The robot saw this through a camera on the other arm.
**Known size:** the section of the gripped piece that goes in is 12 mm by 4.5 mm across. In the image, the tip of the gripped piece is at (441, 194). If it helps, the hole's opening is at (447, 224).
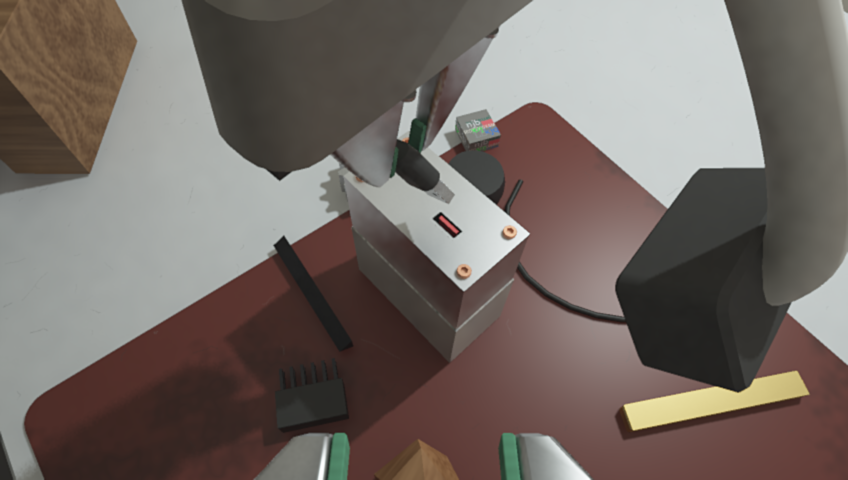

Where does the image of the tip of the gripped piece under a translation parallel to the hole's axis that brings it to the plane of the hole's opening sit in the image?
(439, 218)
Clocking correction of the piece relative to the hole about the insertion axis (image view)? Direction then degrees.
CW 7 deg
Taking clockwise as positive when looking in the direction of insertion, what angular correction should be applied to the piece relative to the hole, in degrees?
7°
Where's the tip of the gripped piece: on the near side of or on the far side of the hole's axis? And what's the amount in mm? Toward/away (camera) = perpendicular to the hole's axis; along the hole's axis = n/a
2.6 mm to the far side
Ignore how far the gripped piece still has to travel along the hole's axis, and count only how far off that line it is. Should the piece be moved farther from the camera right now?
No
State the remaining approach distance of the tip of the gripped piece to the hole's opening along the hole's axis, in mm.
16.4 mm
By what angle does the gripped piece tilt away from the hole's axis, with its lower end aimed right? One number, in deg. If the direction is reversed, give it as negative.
34
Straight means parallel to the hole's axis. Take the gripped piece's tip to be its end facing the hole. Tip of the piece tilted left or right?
Right
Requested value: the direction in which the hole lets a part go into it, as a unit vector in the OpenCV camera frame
[-0.02, 0.49, 0.87]
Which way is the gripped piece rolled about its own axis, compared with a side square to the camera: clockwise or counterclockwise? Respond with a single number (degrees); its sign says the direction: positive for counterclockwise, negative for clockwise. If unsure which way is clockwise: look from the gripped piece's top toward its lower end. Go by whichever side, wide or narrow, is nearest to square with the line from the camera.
14
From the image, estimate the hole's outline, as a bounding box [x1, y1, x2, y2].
[431, 211, 462, 238]
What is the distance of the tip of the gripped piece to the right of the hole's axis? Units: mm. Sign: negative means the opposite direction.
-3.3
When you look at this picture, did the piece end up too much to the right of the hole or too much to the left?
left
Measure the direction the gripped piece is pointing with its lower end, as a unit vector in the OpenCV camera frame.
[0.54, 0.42, 0.73]
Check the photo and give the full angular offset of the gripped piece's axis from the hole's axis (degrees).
34
